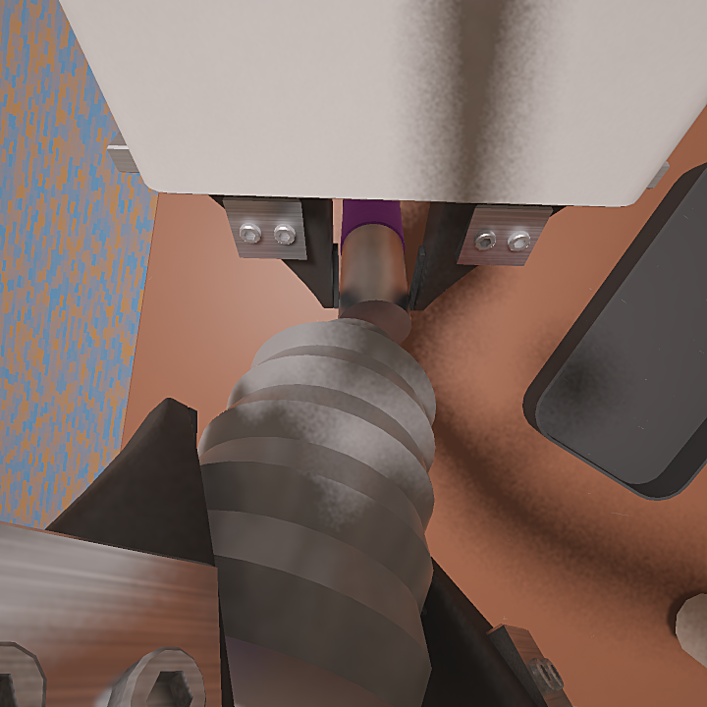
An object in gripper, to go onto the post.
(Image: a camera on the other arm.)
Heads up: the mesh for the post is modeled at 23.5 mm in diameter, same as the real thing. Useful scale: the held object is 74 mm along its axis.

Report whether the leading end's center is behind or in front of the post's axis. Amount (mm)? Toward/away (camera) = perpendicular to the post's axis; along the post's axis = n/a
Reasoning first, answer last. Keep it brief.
Leading end at (352, 360), post at (374, 327)
Gap along the axis ≈ 14.3 mm
Pushed straight on, it lands at (353, 324)
Its miss has a component of 2.9 px toward the viewer
Scale that way ≈ 2.17 px/mm
Offset = 2.9 / 2.17 = 1.3 mm
So: 1.3 mm in front
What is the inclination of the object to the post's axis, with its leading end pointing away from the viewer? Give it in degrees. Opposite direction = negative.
15
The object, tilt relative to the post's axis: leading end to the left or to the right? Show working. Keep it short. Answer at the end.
Leading end at (352, 360)
50 mm back along its center line: (301, 522)
If it were straight, that would be at (348, 551)
The difference has a component of 42.2 px to the left
At about 5.1 px/mm, that's 42.2 / 5.1 = 8.3 mm
Its back end leans asin(8.3 / 50) = 10° that way, so its leading end points to the right
So: right
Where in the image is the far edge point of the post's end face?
(373, 350)
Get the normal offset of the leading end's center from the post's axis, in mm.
6.7
